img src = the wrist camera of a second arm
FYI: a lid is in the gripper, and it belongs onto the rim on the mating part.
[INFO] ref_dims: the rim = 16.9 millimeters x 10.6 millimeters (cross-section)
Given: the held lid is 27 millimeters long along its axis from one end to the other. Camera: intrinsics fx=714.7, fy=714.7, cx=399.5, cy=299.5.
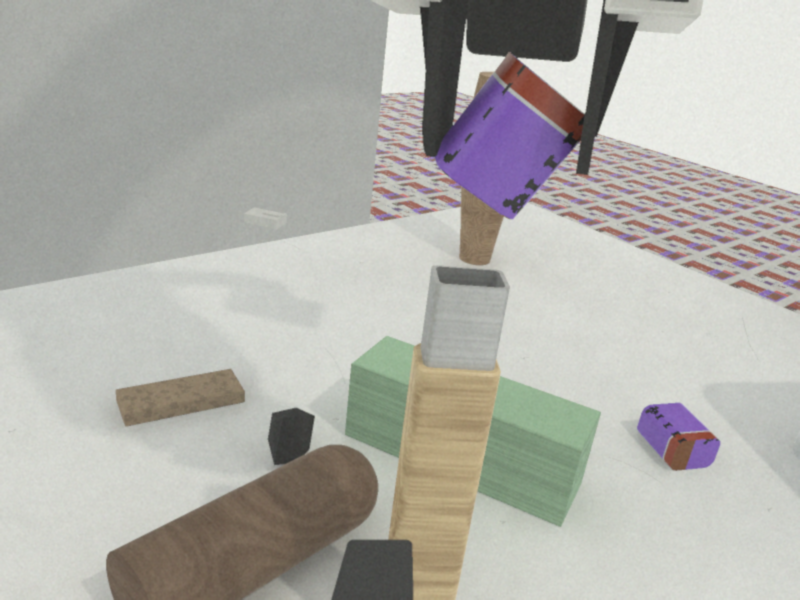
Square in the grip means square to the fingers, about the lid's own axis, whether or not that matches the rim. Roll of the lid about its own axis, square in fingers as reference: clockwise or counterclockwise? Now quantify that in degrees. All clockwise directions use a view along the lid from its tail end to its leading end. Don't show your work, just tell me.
21 degrees counterclockwise

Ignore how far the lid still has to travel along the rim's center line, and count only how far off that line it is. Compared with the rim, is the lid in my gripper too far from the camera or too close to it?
It's too far from the camera.

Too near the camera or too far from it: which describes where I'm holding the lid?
Too far from it.

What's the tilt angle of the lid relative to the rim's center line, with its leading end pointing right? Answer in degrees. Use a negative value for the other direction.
-30

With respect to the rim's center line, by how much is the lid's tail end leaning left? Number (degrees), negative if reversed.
-30

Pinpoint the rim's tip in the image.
(470, 276)

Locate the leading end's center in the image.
(472, 185)

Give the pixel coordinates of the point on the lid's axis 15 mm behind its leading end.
(515, 132)

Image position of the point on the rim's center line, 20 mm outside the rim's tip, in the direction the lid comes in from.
(484, 191)

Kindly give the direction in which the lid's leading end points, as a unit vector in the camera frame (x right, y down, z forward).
[-0.59, 0.72, 0.36]

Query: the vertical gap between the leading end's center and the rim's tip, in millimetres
18.1

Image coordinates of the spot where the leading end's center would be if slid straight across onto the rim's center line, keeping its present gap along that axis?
(482, 200)

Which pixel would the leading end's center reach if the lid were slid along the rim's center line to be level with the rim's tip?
(461, 258)
